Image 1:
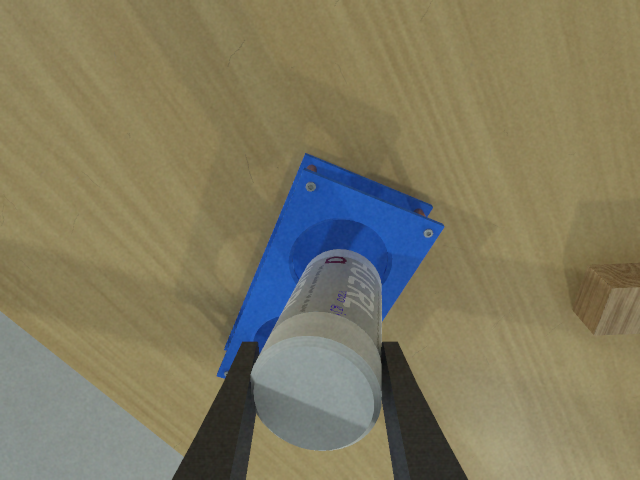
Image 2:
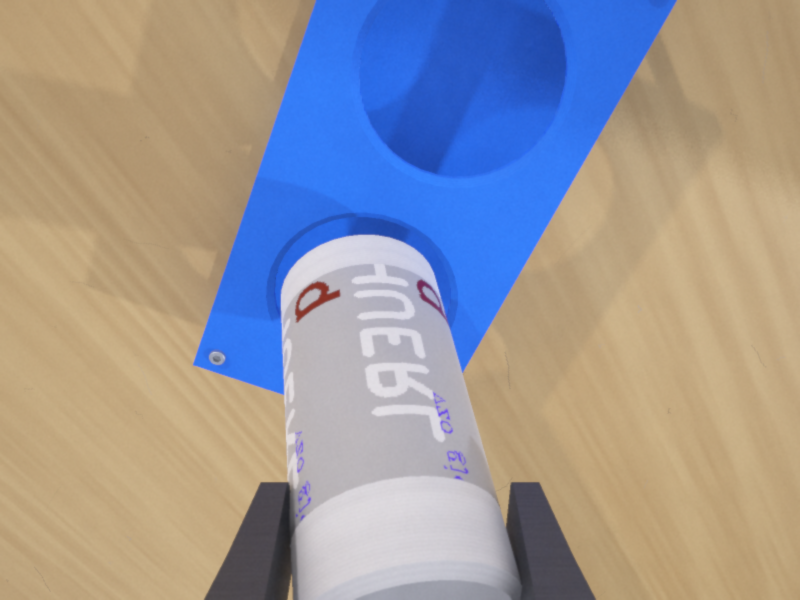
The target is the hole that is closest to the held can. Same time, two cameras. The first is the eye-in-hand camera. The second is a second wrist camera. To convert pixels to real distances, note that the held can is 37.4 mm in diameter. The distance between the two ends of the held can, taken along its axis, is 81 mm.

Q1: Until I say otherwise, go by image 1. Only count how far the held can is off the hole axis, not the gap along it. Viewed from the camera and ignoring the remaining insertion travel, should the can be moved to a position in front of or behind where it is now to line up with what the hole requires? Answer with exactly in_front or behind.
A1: in_front
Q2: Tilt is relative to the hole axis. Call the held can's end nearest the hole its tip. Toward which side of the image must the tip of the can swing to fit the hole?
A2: Left
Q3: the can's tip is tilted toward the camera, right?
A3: no
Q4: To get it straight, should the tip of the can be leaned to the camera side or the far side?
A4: Lean it 14° to the camera side.
